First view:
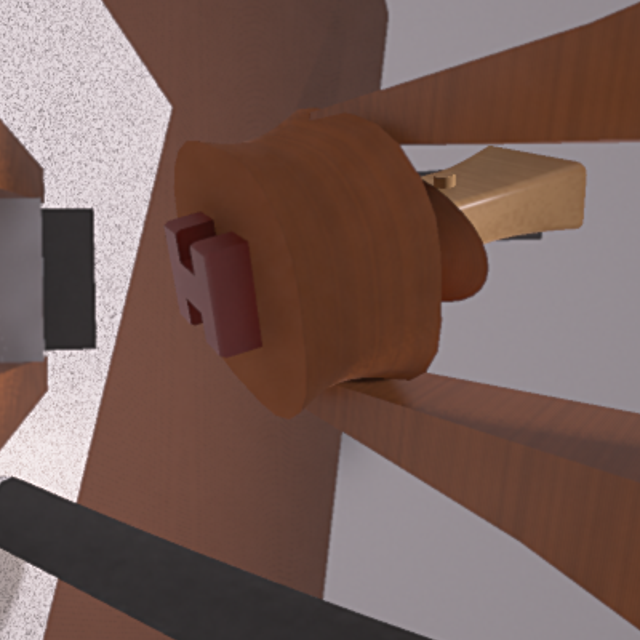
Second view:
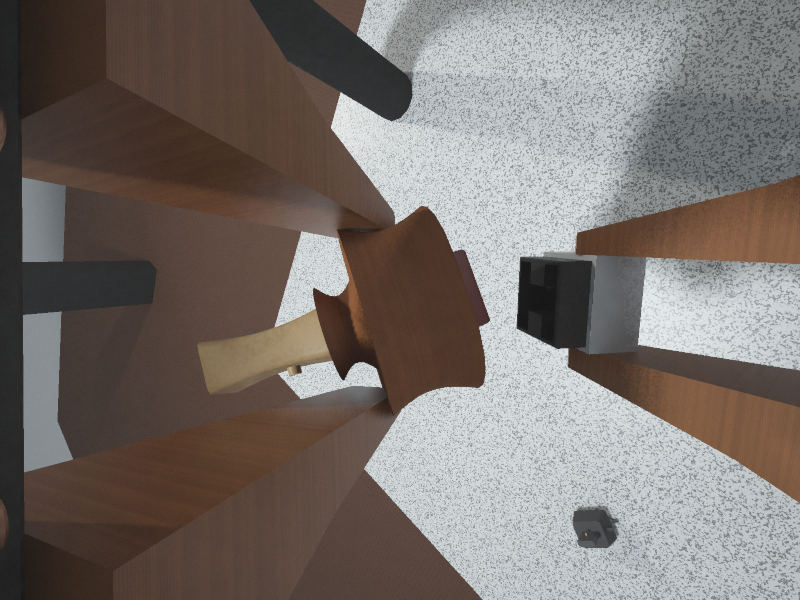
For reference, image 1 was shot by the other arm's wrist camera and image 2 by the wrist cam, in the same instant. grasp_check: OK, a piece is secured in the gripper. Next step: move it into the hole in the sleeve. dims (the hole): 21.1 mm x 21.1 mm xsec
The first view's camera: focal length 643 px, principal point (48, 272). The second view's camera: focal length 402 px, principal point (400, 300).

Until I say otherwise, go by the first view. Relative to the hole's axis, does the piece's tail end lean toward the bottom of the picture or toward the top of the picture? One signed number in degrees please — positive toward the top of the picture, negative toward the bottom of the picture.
15
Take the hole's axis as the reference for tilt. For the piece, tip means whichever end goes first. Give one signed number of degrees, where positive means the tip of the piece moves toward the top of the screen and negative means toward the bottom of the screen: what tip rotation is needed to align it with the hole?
15
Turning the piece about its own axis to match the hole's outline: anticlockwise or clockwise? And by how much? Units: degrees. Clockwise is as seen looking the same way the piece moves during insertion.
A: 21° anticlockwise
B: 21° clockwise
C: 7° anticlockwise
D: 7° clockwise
B
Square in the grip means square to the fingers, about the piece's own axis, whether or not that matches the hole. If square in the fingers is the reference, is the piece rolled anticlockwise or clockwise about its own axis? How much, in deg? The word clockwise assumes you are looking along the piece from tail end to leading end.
10° anticlockwise
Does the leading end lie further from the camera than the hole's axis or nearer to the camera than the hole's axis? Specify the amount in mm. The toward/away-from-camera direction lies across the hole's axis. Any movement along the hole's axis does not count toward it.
1.6 mm further
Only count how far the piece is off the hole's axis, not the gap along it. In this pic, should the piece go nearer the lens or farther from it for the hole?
Nearer
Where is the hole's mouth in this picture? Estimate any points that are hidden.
(86, 278)
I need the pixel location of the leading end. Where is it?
(190, 287)
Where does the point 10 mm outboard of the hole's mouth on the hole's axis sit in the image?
(139, 277)
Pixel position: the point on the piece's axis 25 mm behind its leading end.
(312, 250)
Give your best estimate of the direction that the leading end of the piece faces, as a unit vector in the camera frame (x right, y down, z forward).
[-0.96, 0.28, -0.07]
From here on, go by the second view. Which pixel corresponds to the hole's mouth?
(535, 299)
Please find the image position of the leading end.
(468, 292)
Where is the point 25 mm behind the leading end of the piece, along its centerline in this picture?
(386, 318)
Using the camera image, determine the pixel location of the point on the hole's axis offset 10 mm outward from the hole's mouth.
(503, 300)
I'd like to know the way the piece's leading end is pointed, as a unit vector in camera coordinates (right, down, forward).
[0.95, -0.29, 0.13]
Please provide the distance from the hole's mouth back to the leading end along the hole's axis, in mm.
20.2
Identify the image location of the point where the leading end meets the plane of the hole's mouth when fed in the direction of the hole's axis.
(533, 291)
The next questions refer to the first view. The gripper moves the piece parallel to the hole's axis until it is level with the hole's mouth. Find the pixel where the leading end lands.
(85, 290)
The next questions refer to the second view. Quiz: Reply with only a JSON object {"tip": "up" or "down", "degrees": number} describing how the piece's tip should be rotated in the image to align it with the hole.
{"tip": "down", "degrees": 15}
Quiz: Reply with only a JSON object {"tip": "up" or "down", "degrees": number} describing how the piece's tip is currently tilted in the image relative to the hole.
{"tip": "up", "degrees": 15}
